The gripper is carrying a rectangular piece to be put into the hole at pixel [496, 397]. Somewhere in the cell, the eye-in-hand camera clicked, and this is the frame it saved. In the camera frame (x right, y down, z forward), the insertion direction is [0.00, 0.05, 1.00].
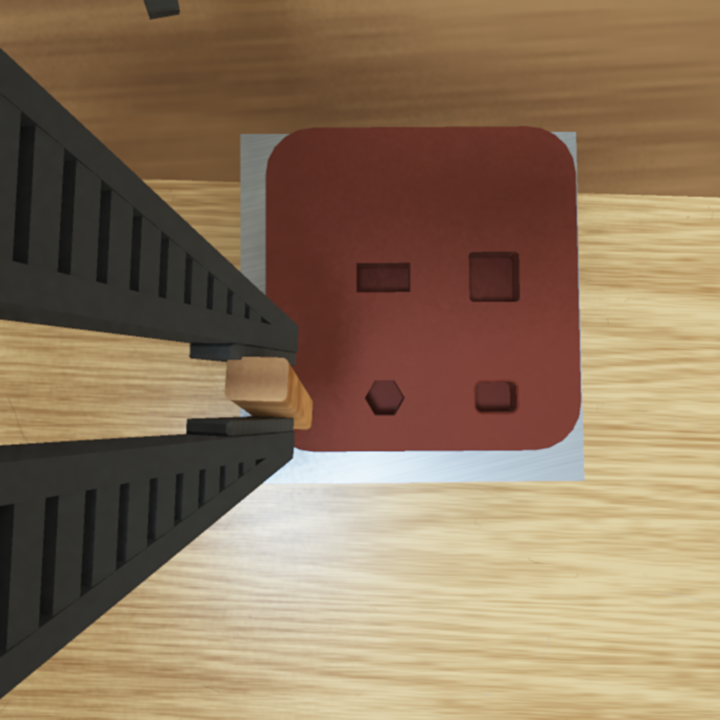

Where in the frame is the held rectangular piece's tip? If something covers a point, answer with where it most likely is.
[289, 412]

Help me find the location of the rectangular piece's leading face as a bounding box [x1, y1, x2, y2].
[265, 396, 312, 429]

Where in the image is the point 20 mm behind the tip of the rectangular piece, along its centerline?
[273, 396]

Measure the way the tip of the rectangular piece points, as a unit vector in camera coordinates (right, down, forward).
[0.03, 0.20, 0.98]

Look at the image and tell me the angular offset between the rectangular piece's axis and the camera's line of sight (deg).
10

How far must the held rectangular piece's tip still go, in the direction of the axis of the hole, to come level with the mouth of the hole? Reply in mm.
Can't tell exactly from nearly end-on: probably 23 to 41 mm. A look from the side would settle it.

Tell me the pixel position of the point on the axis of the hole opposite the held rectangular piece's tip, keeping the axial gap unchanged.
[532, 397]

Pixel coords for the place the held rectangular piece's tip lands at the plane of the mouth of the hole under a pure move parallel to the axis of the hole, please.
[302, 408]

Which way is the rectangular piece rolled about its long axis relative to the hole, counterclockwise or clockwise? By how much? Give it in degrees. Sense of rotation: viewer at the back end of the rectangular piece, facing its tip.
2° clockwise

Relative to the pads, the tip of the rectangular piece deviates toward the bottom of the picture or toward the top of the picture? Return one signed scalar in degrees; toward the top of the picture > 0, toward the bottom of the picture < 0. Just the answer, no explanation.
-8

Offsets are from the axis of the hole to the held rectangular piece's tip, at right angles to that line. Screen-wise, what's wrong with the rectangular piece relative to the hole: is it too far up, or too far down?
It's too far down on the screen.

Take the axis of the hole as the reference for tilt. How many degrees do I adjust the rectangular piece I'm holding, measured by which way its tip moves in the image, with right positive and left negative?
-2°

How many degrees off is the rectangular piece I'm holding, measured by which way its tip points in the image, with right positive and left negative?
2°

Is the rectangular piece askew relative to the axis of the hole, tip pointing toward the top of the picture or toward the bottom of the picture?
Down
